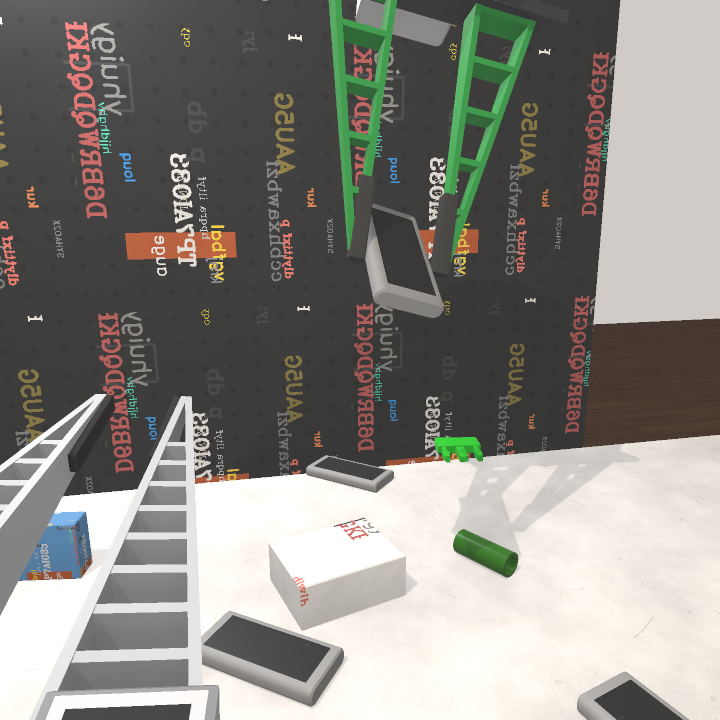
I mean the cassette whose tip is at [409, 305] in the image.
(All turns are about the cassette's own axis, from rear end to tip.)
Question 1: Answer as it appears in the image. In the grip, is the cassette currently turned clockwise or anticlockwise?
clockwise
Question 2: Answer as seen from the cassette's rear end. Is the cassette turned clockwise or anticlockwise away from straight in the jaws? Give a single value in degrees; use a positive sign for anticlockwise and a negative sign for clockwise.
9
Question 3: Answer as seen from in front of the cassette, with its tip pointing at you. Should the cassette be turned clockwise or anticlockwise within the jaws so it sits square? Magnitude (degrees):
9 deg anticlockwise
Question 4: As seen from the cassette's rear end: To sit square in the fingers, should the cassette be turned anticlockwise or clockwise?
clockwise
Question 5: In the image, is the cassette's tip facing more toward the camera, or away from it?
toward
